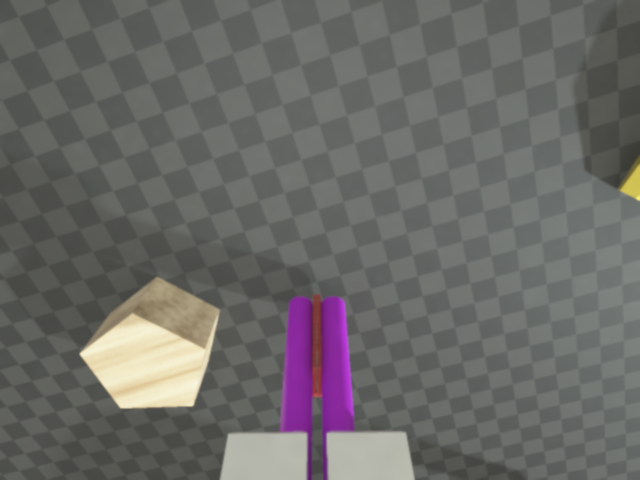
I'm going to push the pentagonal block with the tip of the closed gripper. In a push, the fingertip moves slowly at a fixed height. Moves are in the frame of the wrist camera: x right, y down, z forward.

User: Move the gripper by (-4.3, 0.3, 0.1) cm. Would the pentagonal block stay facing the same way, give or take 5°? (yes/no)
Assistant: no
